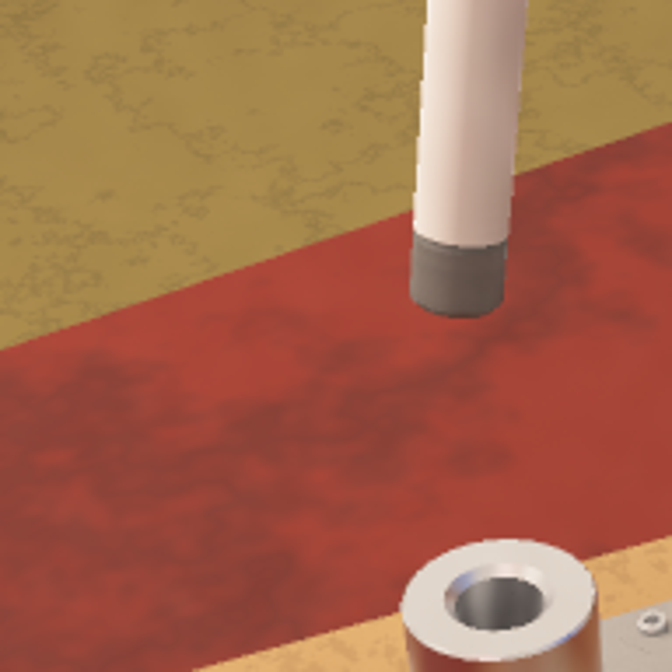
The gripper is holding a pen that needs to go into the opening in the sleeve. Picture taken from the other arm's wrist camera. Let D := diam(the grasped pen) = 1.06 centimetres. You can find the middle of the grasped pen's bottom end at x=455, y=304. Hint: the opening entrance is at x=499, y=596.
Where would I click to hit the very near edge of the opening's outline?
x=502, y=624
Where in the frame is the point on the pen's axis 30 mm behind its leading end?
x=475, y=39
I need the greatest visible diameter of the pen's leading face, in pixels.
76 px
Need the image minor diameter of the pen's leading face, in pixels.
28 px
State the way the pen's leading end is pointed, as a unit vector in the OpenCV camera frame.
[-0.11, 0.84, 0.54]
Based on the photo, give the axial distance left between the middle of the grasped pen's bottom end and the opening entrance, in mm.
41.0 mm
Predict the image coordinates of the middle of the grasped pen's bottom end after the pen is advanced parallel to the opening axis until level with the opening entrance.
x=486, y=592
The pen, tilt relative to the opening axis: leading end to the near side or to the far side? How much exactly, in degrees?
near side, 9°
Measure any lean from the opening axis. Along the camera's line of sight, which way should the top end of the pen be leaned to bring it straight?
Toward the camera
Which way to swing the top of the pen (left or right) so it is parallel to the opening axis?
left
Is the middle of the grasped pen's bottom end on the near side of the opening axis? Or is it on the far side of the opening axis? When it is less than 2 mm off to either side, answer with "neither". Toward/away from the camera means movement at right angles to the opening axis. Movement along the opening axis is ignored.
neither
